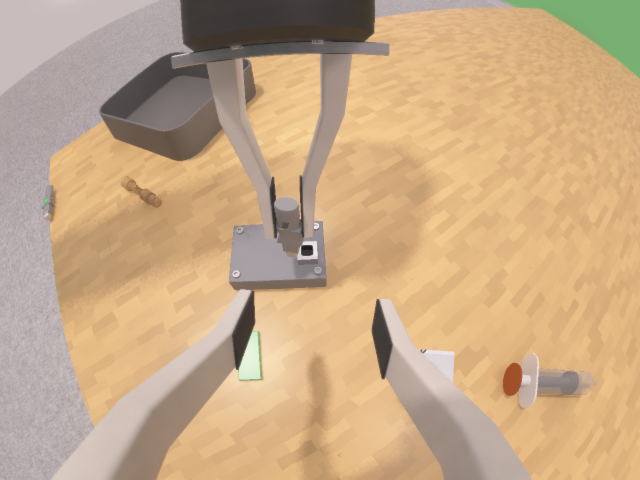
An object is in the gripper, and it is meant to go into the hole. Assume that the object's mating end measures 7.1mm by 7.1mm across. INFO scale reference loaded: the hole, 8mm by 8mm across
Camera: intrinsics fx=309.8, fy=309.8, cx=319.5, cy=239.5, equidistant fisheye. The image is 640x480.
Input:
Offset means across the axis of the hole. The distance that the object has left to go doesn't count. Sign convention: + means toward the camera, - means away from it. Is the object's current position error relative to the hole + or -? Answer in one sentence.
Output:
The error is +.
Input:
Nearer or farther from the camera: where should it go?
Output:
farther
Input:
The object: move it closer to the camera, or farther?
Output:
Farther
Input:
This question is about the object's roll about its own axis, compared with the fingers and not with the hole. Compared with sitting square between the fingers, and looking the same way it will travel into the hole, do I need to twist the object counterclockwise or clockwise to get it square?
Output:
counterclockwise
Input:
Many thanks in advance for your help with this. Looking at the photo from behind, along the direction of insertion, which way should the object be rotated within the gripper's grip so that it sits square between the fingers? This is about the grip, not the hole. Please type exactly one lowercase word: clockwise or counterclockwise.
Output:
counterclockwise
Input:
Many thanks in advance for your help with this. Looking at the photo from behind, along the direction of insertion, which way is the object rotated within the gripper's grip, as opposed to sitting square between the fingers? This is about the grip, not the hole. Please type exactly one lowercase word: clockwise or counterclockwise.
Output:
clockwise
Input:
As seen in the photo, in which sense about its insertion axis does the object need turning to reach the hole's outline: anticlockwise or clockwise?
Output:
anticlockwise
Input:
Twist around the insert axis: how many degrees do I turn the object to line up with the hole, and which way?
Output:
13°, counterclockwise
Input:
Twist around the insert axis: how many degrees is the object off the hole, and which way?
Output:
13°, clockwise
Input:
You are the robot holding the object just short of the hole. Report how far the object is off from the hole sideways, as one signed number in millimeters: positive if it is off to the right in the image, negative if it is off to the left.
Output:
-10 mm
